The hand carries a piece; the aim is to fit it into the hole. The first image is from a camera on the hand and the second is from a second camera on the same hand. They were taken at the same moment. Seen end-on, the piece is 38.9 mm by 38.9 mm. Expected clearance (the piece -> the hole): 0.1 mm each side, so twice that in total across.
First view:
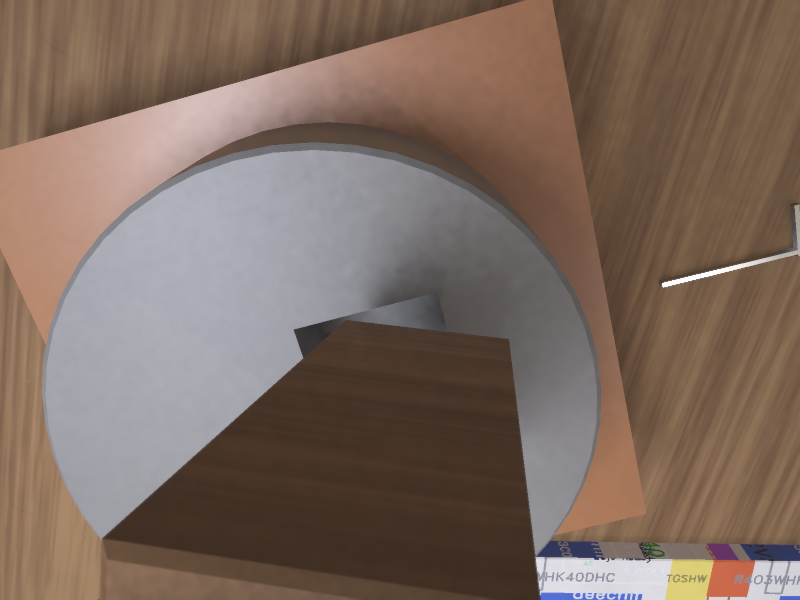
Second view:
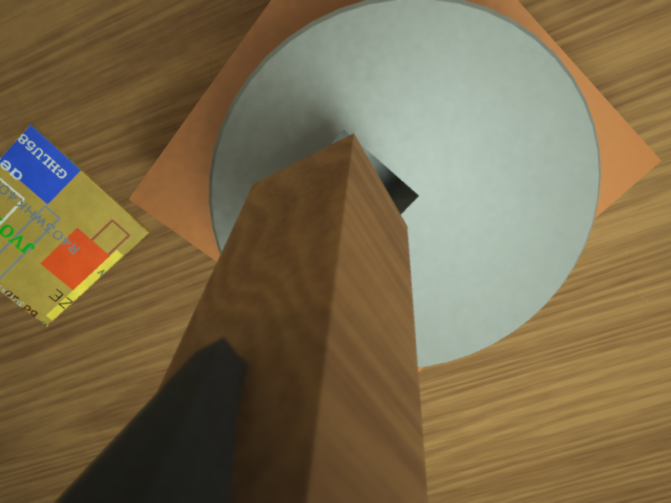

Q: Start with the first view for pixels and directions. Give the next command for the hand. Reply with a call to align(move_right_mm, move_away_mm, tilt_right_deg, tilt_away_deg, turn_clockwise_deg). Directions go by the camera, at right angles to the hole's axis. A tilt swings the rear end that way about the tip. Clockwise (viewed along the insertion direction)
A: align(-8.4, 1.6, 8, 11, -20)

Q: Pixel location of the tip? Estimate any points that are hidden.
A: (418, 406)

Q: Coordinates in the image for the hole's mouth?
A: (384, 376)

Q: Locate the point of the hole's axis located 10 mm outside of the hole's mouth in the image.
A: (384, 393)

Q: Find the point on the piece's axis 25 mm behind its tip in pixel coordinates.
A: (407, 441)

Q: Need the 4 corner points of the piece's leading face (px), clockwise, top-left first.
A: (351, 324), (503, 342), (485, 487), (339, 467)

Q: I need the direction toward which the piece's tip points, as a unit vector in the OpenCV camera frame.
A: [0.12, -0.15, 0.98]

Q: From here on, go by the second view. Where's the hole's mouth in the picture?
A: (348, 200)

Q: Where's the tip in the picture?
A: (331, 203)

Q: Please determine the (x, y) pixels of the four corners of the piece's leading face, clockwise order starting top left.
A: (258, 183), (352, 136), (402, 223), (314, 259)

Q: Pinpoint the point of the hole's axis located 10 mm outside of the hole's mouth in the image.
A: (349, 209)

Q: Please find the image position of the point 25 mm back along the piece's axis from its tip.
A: (324, 246)

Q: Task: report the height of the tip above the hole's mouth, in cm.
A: 2.11

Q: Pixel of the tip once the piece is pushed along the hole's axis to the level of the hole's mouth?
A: (332, 186)

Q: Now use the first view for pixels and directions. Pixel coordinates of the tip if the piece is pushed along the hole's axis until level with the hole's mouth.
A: (415, 369)

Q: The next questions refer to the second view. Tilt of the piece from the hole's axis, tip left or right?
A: right

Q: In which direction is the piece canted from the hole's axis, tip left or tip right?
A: right

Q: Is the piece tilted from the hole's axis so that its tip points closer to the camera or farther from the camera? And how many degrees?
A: 13° closer

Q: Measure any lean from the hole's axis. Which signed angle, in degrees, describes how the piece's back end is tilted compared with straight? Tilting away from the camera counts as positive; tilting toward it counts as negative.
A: +13°
